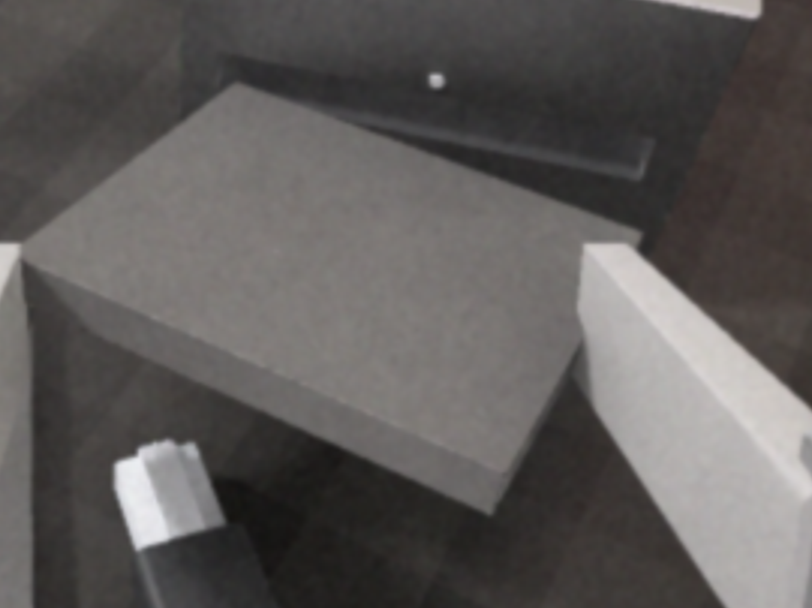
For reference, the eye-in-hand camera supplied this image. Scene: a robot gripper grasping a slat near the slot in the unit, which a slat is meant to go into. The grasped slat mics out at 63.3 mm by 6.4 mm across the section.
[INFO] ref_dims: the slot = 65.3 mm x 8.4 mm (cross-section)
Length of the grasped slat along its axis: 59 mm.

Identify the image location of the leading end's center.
(424,172)
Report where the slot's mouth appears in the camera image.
(428,115)
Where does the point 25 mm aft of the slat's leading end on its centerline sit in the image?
(355,248)
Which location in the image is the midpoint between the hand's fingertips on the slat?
(302,310)
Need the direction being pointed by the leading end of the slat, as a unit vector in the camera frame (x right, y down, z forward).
[0.48, -0.48, 0.73]
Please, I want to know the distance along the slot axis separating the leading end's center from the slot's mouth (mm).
11.4
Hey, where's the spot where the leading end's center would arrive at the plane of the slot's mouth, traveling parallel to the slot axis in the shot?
(435,120)
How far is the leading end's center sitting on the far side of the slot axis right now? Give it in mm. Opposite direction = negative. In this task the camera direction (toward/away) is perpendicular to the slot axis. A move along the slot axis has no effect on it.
+0.6
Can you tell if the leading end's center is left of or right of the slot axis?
Right
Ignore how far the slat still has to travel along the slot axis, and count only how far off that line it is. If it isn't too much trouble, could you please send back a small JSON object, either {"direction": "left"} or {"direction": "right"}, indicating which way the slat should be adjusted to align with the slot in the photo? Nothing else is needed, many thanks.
{"direction": "left"}
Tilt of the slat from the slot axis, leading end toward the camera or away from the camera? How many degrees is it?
16° away
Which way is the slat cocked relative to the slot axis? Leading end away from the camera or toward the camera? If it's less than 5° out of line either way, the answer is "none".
Away
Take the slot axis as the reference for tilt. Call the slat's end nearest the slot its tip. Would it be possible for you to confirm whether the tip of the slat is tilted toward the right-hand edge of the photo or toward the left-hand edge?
It is tilted toward the right-hand edge.
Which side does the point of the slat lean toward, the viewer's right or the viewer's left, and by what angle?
The viewer's right, 16°
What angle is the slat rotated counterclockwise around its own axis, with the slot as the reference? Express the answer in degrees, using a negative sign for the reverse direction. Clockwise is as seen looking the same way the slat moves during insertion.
+1
